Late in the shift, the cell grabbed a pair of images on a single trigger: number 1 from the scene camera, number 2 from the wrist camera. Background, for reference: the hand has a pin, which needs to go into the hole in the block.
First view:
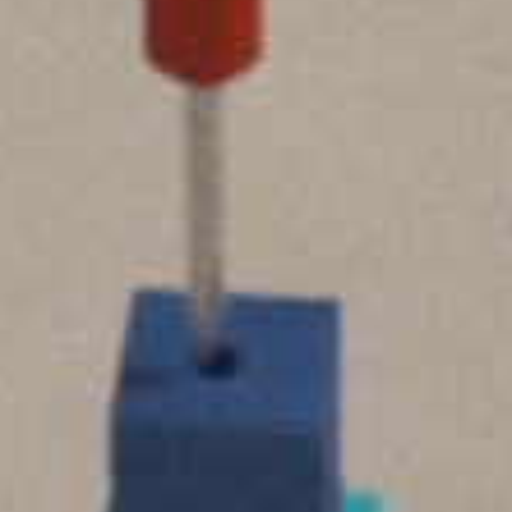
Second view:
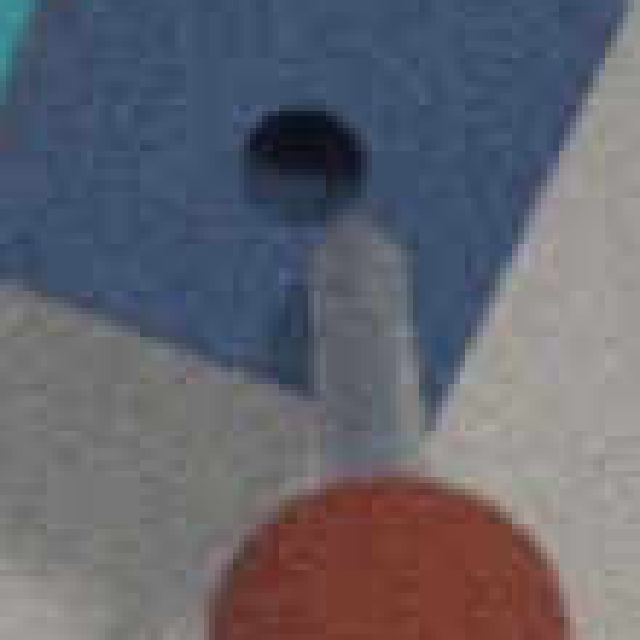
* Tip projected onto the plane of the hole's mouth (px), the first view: (207,377)
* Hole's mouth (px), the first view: (215,361)
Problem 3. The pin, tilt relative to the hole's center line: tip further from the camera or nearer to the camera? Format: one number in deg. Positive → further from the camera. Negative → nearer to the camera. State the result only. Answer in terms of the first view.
+1
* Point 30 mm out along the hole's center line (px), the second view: (290,527)
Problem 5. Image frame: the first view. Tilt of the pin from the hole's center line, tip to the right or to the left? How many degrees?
Left, 1°
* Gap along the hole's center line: 2 mm
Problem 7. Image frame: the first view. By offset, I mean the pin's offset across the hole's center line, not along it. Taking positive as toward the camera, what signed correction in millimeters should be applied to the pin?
-2 mm
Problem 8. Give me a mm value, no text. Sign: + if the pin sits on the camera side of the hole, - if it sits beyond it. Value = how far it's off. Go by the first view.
2
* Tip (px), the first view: (206,358)
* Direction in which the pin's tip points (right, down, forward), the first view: [0.03, 0.87, 0.49]
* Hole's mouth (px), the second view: (303,167)
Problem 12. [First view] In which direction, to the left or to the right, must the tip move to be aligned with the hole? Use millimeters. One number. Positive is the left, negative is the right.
-1
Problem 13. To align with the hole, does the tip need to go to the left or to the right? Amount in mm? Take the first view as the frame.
Right, 1 mm
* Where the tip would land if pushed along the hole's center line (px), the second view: (353,201)
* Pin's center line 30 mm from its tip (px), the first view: (203,75)
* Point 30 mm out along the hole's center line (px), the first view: (207,75)
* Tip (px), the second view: (353,221)
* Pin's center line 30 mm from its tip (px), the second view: (383,595)
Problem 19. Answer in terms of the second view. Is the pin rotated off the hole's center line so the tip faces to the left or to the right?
Left
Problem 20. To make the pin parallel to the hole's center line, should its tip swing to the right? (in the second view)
Yes
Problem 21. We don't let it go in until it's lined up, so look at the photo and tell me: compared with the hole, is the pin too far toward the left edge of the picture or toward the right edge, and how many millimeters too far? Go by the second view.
Toward the right edge, 2 mm
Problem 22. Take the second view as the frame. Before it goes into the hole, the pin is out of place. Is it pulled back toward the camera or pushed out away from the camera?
Pushed out
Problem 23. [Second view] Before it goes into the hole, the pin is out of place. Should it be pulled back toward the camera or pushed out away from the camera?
Pulled back
